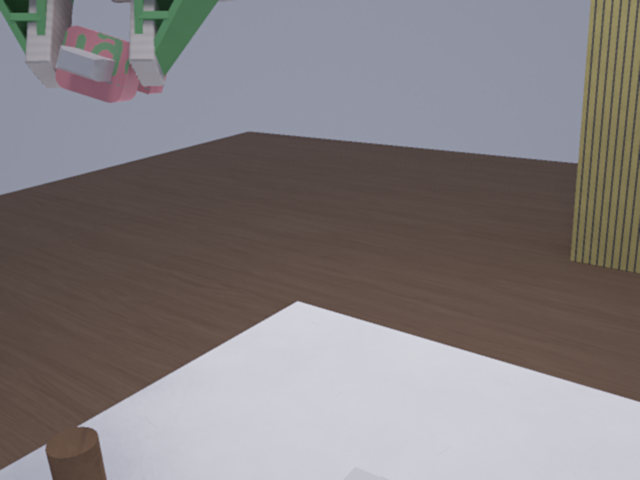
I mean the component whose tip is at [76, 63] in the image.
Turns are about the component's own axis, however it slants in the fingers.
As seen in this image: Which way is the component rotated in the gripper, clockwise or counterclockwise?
clockwise
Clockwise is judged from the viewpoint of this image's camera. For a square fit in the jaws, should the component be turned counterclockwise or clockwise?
counterclockwise
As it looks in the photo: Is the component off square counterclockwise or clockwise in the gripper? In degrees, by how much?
clockwise, 19 deg
